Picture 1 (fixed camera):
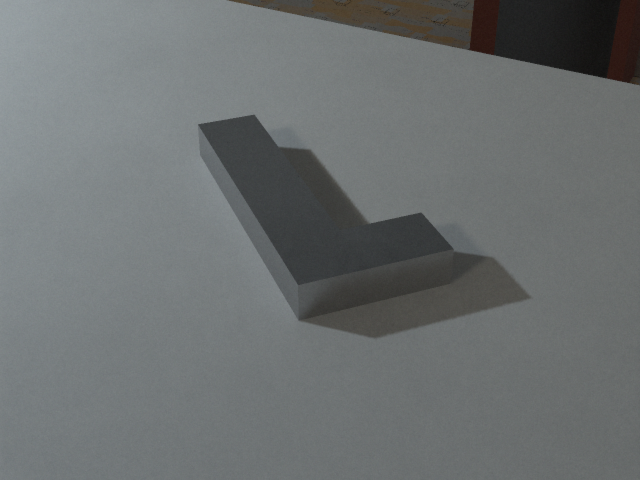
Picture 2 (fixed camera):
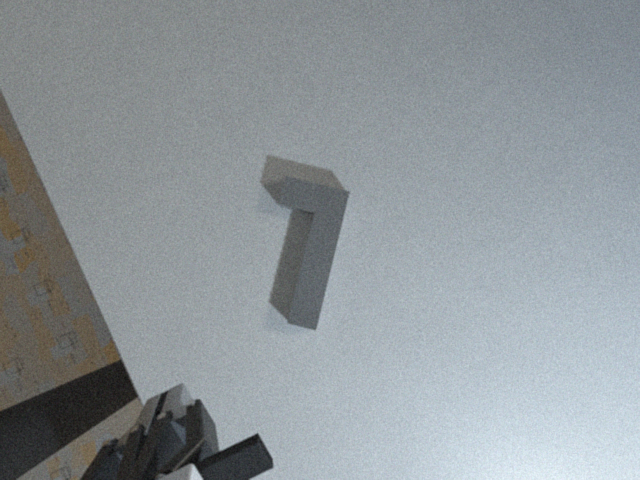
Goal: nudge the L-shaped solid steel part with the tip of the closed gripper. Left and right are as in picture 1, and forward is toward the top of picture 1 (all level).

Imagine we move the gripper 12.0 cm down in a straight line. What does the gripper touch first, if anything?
The table
